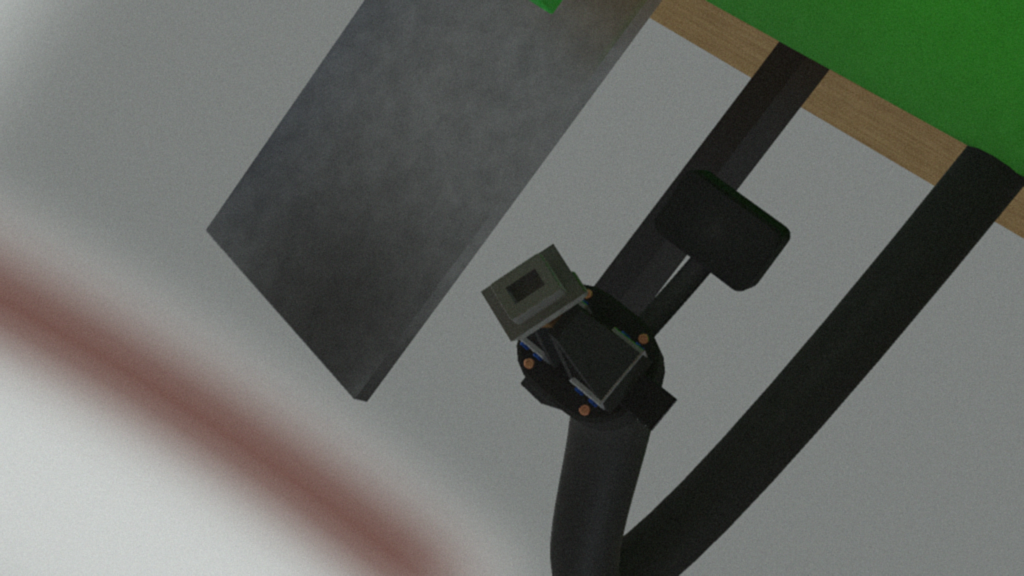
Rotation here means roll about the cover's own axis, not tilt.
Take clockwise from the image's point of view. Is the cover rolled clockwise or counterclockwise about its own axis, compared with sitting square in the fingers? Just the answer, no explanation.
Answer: clockwise

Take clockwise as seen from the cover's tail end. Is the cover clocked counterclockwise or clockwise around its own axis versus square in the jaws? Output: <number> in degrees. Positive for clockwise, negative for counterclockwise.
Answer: -18

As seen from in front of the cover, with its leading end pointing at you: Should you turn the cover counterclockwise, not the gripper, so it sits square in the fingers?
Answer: yes
